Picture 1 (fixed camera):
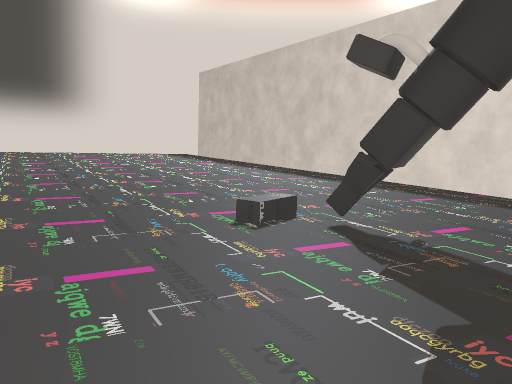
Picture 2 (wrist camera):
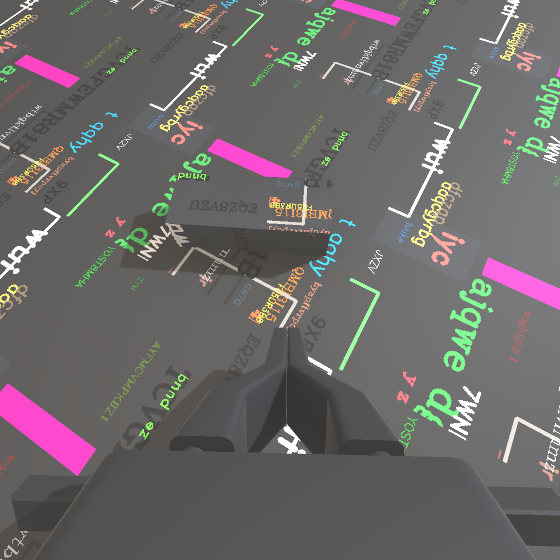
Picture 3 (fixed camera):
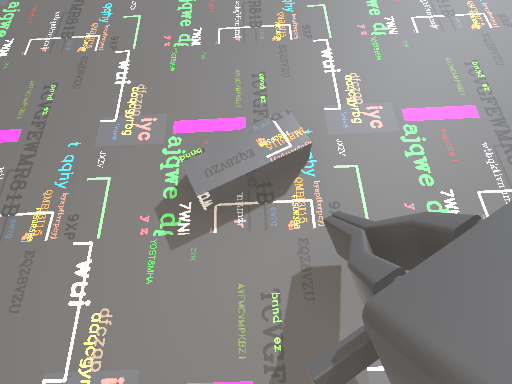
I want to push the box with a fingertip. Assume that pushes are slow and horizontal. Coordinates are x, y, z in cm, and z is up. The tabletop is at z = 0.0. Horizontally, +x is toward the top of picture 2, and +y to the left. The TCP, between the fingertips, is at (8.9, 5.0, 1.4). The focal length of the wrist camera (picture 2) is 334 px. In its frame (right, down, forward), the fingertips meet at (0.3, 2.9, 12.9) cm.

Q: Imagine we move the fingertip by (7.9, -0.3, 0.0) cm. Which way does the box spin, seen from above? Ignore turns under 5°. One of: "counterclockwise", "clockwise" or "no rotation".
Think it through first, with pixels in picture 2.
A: The push goes from (287, 354) to (291, 189).
In picture 2, it goes mostly up.
The center of mass is at (252, 214). Projected to the push's height, it's at (252, 209).
The push's line passes right of the center of mass.
Pushing up, right of the center of mass, turns it counterclockwise.
Answer: counterclockwise
